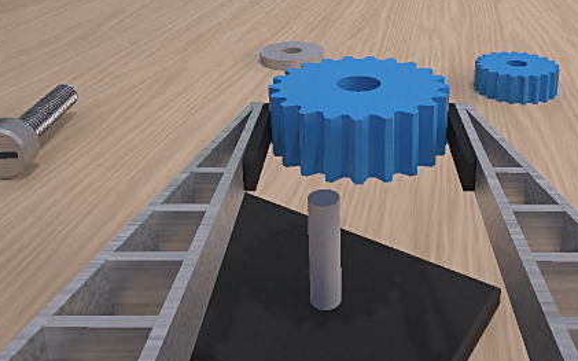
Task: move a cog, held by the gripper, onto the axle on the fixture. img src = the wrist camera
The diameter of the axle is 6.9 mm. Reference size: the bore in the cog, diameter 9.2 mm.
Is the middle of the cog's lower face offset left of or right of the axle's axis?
right
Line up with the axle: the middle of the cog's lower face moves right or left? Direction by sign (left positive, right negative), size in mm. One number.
8
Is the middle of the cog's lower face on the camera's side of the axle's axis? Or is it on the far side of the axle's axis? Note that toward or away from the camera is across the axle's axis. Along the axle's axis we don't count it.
far side
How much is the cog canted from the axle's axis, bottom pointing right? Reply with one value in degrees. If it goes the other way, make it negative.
0
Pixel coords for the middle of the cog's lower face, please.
(359, 139)
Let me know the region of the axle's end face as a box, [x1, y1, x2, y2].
[307, 189, 339, 206]
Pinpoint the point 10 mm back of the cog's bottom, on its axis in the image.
(358, 95)
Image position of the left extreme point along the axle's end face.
(307, 197)
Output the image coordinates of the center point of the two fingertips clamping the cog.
(359, 115)
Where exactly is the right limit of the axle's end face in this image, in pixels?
(339, 197)
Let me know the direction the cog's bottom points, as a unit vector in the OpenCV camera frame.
[0.01, 0.96, 0.27]
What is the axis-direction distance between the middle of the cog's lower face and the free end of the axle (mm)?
12 mm
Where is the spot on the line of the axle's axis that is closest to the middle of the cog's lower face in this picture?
(322, 145)
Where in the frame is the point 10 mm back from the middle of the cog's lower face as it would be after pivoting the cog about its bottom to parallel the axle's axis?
(358, 95)
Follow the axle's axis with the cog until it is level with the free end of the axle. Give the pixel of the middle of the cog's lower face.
(359, 190)
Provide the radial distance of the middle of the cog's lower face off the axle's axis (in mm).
8 mm
